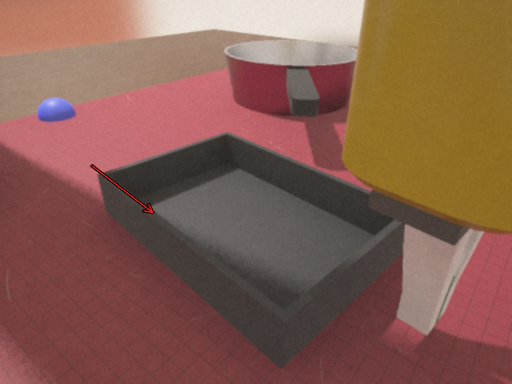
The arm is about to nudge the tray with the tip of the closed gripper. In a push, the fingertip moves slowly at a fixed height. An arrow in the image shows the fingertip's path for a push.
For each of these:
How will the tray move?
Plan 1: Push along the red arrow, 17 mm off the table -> It slides, and turns counterclockwise by about 15° (seen from above).
